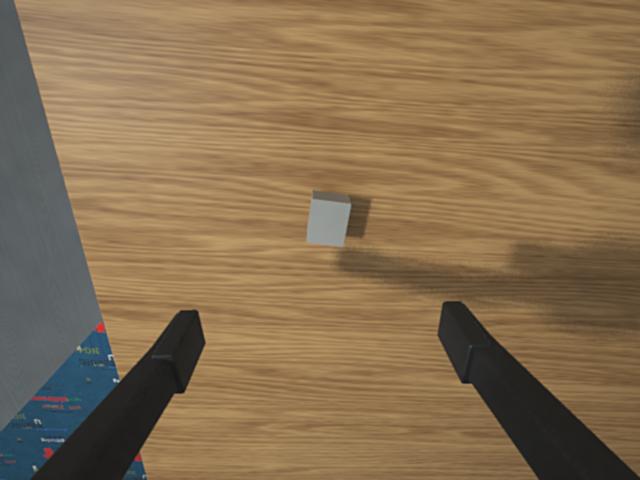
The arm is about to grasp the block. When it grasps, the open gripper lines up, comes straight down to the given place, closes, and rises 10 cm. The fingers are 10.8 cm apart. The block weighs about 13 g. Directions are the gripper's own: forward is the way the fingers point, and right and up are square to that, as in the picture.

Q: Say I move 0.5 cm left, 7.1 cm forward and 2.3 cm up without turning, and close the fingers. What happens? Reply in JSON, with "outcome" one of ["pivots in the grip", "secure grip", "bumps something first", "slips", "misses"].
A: {"outcome": "misses"}
